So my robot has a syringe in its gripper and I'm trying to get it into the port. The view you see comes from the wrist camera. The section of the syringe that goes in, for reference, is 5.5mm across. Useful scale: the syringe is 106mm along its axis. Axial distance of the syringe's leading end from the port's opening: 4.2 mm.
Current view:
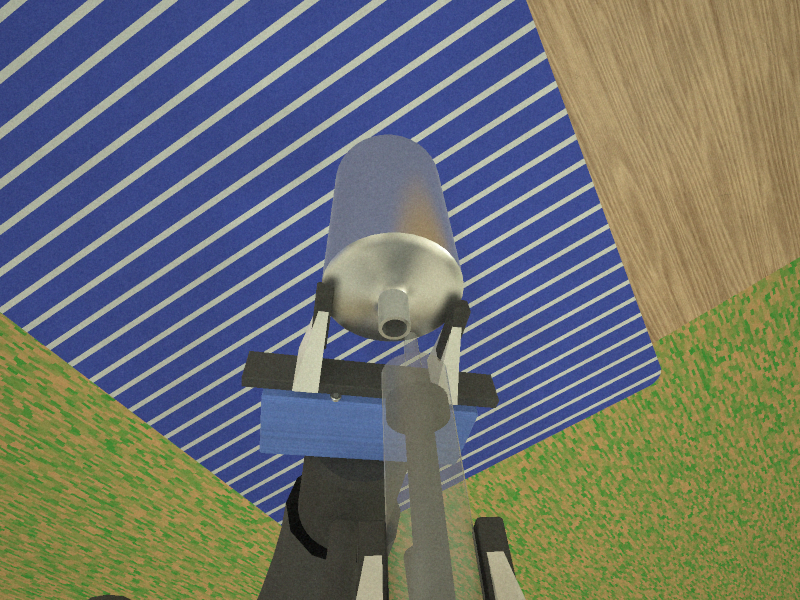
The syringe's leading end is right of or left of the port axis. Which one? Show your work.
Tip at (410, 336), port at (394, 328)
Gap along the axis ≈ 4.2 mm
Pushed straight in, it lands at (409, 328)
Its miss has a component of 15.1 px right
Scale that way ≈ 2.75 px/mm
Offset = 15.1 / 2.75 = 5.5 mm
Answer: Right
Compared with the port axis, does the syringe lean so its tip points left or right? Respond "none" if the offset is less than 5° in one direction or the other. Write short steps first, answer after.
Tip at (410, 336)
50 mm back along its center line: (423, 467)
If it were straight, that would be at (421, 468)
The difference has a component of 1.8 px right
At about 3.65 px/mm, that's 1.8 / 3.65 = 0.5 mm
Its rear end leans asin(0.5 / 50) = 1° that way, so its tip points left
Answer: none
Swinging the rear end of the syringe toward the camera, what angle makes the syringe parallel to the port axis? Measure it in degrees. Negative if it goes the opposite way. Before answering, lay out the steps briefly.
If it were straight, the syringe would be seen about 46° from end-on
It's seen about 46° from end-on
Its rear end leans 46 - 46 = 0°
Answer: 0
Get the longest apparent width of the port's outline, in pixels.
25 px
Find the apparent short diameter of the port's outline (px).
18 px
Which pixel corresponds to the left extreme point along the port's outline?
(382, 329)
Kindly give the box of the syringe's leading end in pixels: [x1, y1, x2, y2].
[404, 332, 416, 340]
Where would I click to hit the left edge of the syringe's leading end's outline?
(404, 337)
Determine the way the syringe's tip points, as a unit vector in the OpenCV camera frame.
[-0.05, -0.66, 0.75]
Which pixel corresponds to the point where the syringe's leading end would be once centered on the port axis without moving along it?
(395, 336)
